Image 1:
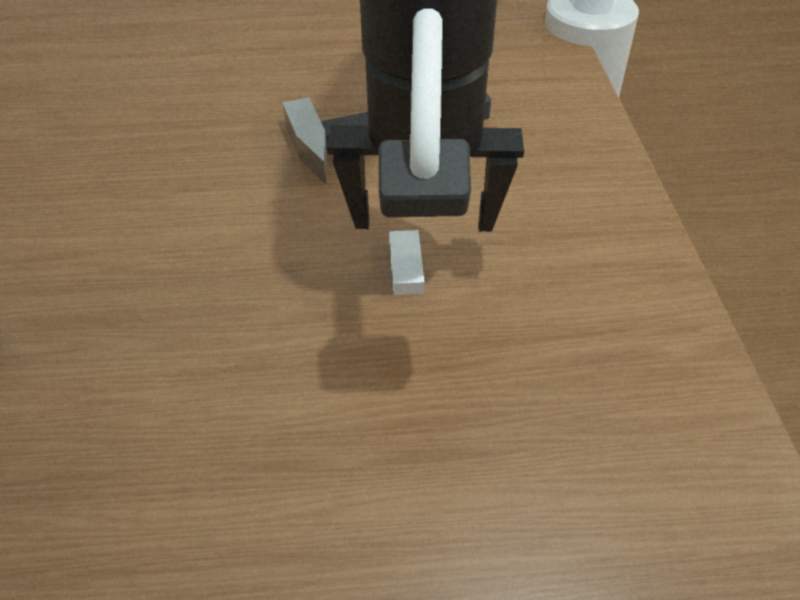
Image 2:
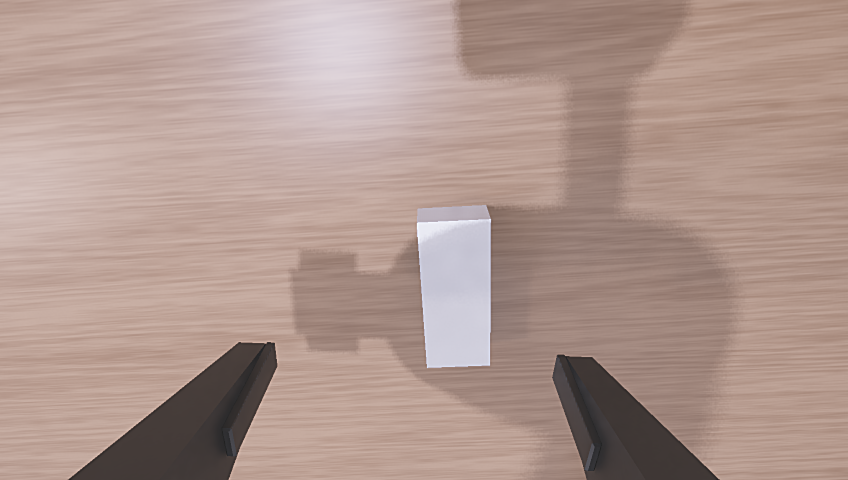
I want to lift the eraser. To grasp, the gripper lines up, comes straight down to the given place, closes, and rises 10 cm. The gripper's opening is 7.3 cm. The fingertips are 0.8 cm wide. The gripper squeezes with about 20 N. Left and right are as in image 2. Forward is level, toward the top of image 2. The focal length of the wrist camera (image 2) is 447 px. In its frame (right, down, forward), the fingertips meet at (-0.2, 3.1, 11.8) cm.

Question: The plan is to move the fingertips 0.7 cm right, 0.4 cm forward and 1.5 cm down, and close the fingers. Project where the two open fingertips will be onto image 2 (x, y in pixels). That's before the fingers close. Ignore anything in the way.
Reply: (314, 310) and (566, 321)

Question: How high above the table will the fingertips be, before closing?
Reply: 1.9 cm

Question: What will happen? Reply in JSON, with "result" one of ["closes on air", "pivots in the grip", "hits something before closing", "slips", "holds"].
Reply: {"result": "closes on air"}
